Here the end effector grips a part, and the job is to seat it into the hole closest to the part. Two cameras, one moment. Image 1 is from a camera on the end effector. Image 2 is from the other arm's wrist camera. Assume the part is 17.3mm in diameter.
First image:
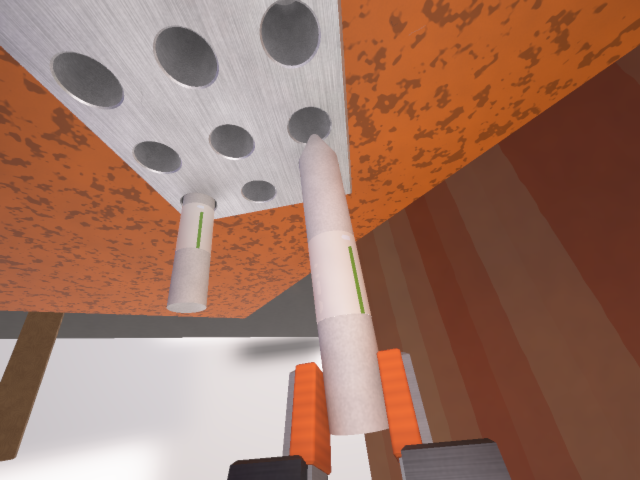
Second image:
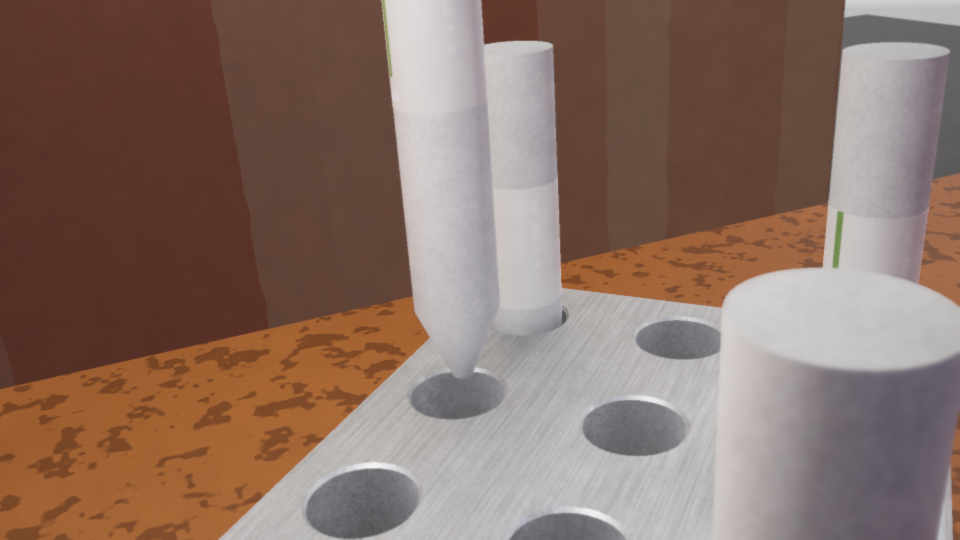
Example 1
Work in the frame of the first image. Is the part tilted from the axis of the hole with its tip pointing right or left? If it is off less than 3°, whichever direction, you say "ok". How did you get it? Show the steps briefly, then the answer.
Tip at (314, 137)
50 mm back along its center line: (328, 227)
If it were straight, that would be at (328, 227)
The difference has a component of 0.0 px right
At about 2.63 px/mm, that's 0.0 / 2.63 = 0.0 mm
Its back end leans asin(0.0 / 50) = 0° that way
So: ok
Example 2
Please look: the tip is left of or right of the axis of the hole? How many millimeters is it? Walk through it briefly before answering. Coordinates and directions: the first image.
Tip at (314, 137), hole at (309, 127)
Gap along the axis ≈ 1.3 mm
Pushed straight in, it lands at (313, 135)
Its miss has a component of 2.8 px right
Scale that way ≈ 2.15 px/mm
Offset = 2.8 / 2.15 = 1.3 mm
So: right, 1.3 mm
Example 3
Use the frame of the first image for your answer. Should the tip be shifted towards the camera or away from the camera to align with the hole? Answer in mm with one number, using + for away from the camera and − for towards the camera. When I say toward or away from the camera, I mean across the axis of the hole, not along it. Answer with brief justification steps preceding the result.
The first image: tip at (314, 137), hole at (309, 127)
The second image: tip at (463, 373), hole at (457, 391)
Let g be the gap along the axis, d the offset away from the first image's camera, and s the offset to the right in the first image
s ≈ 1.3 mm
In the first image it looks 4.8 mm out along the axis: 0.62 g + 0.78 d - 0.01 s = 4.8
In the second image it looks 3.7 mm out along the axis: 0.86 g + 0.44 d + 0.26 s = 3.7
Solving: g = 1.3 mm, d = 5.2 mm
So: -5.2
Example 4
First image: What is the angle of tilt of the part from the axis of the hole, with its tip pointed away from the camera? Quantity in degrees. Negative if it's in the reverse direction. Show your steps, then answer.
Tip at (314, 137)
50 mm back along its center line: (328, 227)
If it were straight, that would be at (328, 227)
The difference has a component of 0.0 px towards the camera
At about 1.36 px/mm, that's 0.0 / 1.36 = 0.0 mm
Its back end leans asin(0.0 / 50) = 0° that way
So: 0
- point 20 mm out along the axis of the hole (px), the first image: (314, 158)
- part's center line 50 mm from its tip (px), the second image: (443, 138)
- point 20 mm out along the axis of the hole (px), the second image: (449, 302)
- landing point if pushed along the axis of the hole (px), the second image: (463, 378)
